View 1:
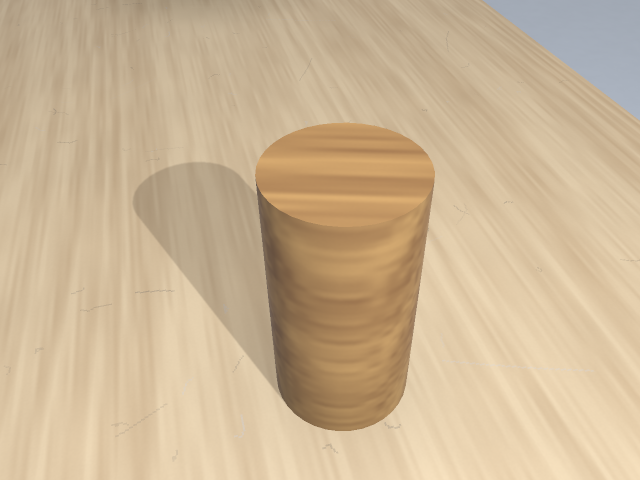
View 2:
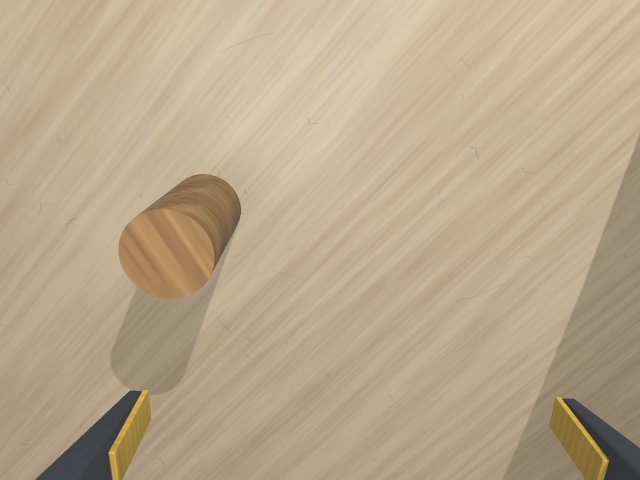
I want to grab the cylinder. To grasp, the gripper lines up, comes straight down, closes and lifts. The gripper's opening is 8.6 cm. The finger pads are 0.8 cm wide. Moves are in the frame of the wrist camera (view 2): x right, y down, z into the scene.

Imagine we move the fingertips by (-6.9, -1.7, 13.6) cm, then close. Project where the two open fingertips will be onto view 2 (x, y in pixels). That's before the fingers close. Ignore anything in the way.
(109, 275) and (281, 279)

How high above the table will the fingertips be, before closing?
5.9 cm

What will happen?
It slips out as the fingers close.

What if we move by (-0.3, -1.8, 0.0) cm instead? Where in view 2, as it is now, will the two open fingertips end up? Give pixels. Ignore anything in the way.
(137, 321) and (539, 329)

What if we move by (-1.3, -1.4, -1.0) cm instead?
(61, 346) and (507, 355)

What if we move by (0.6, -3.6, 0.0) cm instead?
(178, 234) and (579, 244)
